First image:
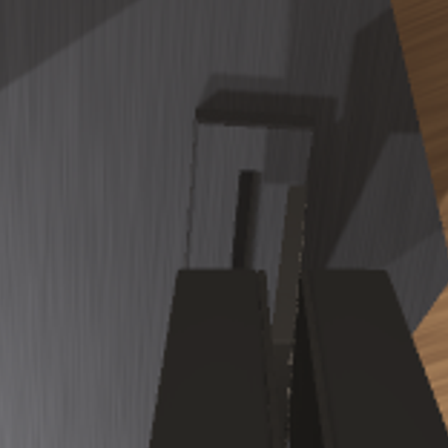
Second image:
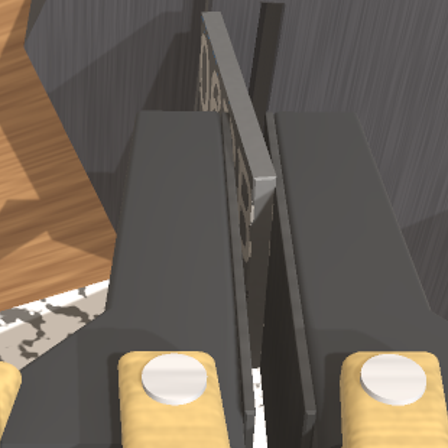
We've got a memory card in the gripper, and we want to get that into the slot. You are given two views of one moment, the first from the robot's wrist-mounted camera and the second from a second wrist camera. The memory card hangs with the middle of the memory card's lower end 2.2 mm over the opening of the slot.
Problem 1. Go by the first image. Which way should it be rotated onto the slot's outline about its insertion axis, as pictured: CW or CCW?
CW
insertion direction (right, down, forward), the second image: [0.00, -0.69, 0.72]
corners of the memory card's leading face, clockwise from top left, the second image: (201,11), (220,10), (213,186), (196,188)
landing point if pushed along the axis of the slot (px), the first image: (291,264)
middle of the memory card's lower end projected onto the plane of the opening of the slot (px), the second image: (207,93)
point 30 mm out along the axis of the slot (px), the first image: (253,397)
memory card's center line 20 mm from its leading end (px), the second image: (236,205)
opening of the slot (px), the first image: (242,263)
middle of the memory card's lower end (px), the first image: (292,272)
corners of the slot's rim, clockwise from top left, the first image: (241,171), (261,172), (243,347), (225,346)
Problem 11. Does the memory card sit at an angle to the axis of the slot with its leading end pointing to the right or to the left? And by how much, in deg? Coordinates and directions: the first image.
8° right
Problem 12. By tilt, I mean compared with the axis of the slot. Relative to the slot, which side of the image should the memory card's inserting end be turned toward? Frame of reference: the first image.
Left
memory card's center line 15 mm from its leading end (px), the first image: (285,342)
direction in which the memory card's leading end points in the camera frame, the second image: [-0.13, -0.63, 0.77]
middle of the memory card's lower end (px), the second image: (207,104)
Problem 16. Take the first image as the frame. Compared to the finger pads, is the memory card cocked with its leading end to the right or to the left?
right
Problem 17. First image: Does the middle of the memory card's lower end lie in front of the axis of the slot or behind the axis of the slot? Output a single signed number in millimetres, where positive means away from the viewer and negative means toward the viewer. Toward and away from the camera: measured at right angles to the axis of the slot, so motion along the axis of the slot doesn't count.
1.0
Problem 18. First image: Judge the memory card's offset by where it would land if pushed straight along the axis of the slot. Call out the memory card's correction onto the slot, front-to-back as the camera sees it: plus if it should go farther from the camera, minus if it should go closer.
-1.0 mm
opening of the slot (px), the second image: (258,94)
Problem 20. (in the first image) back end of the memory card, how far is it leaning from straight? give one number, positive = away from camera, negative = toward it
+3°
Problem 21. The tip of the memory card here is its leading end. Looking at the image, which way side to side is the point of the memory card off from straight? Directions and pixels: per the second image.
Left
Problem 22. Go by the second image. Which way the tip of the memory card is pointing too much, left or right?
It points too much to the left.
